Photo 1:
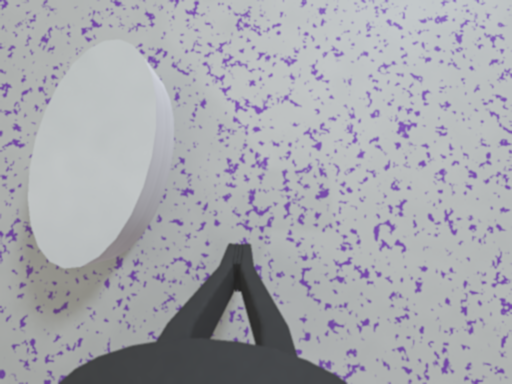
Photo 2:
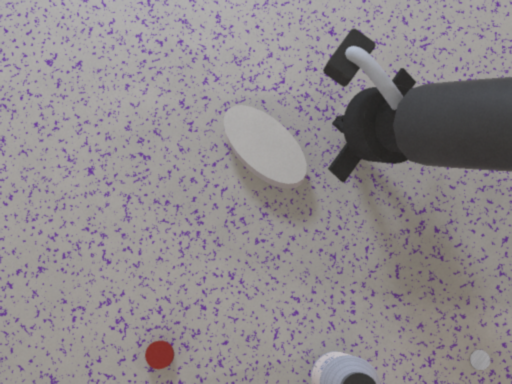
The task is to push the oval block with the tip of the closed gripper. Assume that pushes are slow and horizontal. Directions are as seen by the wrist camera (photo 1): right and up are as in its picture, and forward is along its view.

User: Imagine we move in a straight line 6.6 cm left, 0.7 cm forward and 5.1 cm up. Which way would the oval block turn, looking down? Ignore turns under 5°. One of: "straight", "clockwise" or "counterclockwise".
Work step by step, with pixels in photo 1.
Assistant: The push goes from [239, 257] to [116, 158].
In photo 1, it goes mostly left.
The center of mass is at [109, 154].
The push's line passes through the center of mass.
Pushing left, through the center of mass, slides it with almost no turn.
Answer: straight

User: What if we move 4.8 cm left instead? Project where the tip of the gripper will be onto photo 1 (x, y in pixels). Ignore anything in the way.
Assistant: [144, 258]

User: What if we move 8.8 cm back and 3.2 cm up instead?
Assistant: [197, 195]
